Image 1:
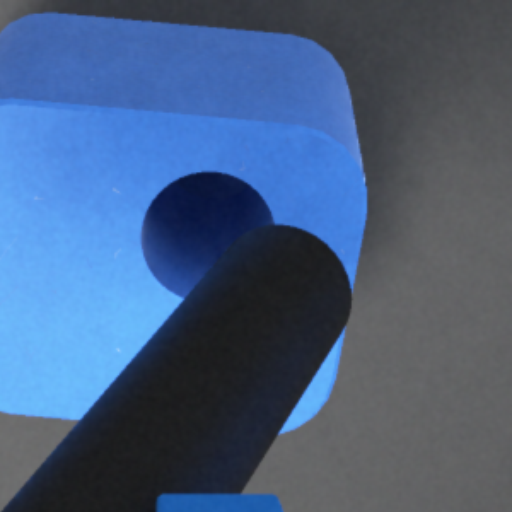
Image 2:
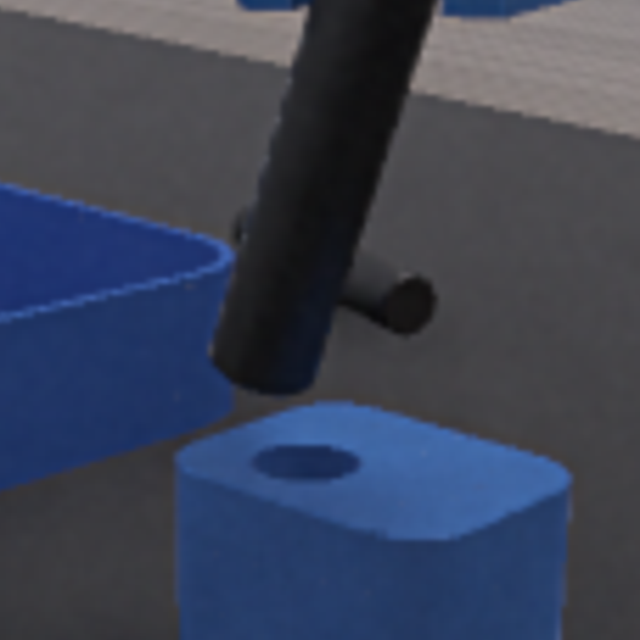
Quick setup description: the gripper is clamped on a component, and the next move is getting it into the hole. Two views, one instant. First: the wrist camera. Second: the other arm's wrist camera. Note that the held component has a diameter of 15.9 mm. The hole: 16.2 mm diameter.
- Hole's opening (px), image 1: [208, 239]
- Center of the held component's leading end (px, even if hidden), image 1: [285, 290]
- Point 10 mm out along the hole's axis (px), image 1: [205, 274]
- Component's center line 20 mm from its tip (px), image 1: [225, 371]
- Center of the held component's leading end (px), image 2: [260, 371]
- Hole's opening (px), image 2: [305, 462]
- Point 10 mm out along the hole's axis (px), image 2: [306, 397]
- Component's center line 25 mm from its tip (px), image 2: [306, 221]
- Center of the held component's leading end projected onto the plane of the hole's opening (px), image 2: [260, 447]
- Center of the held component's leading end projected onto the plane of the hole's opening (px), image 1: [283, 247]

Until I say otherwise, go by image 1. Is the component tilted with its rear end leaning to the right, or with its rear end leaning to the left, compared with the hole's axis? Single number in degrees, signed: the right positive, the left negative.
-18.6

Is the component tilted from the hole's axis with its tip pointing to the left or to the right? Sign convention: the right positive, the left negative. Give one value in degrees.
18.6

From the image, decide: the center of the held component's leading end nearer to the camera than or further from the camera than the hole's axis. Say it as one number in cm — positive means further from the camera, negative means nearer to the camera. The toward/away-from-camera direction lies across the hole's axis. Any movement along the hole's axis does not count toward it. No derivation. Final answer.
0.11

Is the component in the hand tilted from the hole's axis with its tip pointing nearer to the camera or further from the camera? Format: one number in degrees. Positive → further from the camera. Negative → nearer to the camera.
0.0

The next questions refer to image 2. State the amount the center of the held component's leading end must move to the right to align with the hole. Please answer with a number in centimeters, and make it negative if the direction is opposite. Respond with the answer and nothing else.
0.66

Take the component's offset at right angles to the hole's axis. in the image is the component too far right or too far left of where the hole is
too far left

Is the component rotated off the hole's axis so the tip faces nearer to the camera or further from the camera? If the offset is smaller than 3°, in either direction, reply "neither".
Further
